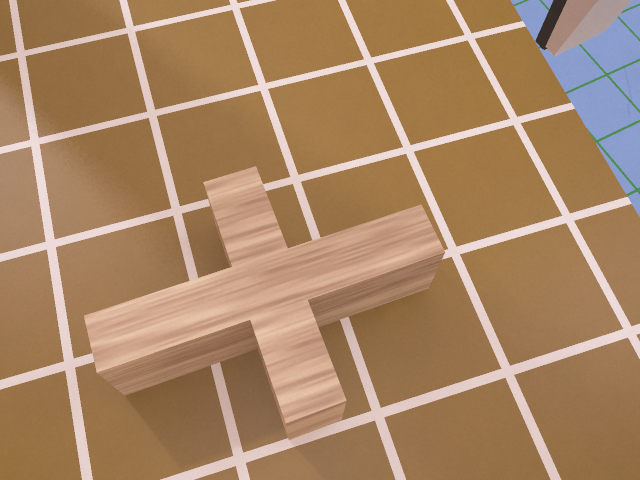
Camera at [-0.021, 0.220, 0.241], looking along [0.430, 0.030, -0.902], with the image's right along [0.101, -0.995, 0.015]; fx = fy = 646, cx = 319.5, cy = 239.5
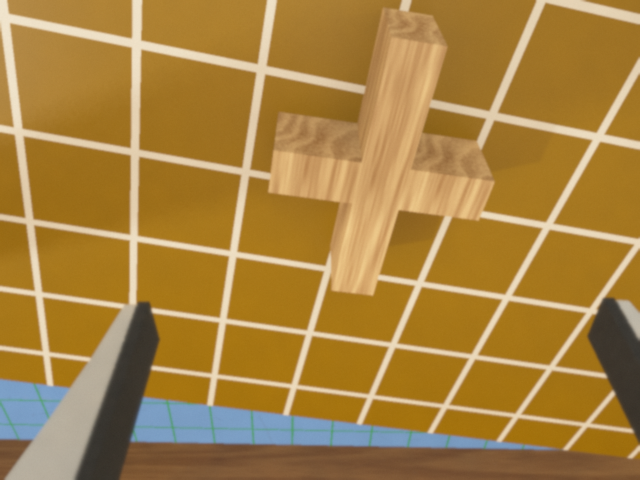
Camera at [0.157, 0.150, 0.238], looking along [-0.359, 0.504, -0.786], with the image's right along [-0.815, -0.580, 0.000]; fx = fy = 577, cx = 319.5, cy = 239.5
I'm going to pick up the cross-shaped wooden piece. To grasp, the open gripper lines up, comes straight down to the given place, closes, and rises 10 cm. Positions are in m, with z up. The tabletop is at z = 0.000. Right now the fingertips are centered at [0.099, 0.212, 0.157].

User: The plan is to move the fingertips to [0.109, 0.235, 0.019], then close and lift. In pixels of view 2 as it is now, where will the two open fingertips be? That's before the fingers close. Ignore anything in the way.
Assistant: [185, 93] and [404, 91]

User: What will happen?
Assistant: A finger hits the cross-shaped wooden piece on the way in.
